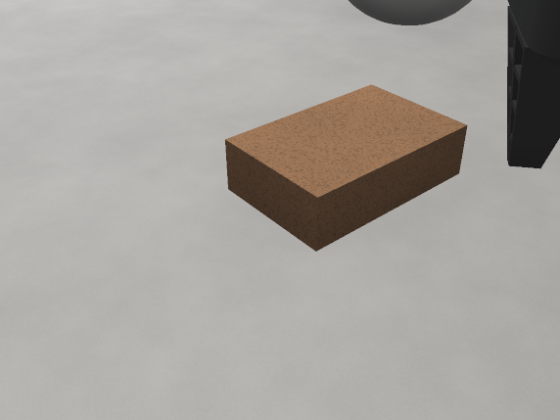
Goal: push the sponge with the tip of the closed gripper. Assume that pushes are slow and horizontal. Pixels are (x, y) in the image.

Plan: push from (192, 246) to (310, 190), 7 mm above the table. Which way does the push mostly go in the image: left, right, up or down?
right

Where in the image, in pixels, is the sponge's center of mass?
(347, 157)

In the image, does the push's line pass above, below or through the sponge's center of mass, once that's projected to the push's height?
Through it

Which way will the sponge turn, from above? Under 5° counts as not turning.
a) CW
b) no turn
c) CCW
b
